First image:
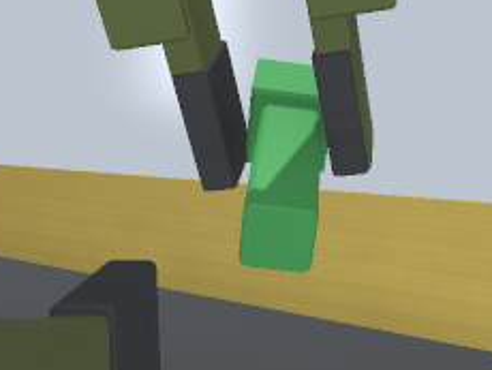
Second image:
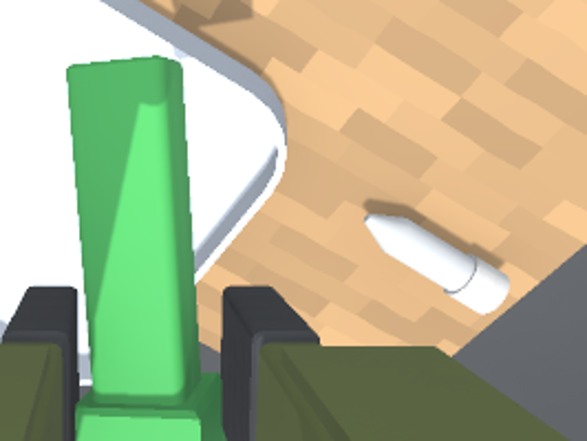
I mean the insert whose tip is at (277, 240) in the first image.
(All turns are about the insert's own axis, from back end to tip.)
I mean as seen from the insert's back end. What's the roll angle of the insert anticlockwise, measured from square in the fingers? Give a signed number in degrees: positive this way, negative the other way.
18
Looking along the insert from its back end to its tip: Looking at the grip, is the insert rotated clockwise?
no
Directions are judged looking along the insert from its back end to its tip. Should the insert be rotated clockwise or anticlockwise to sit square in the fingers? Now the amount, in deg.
clockwise, 18°
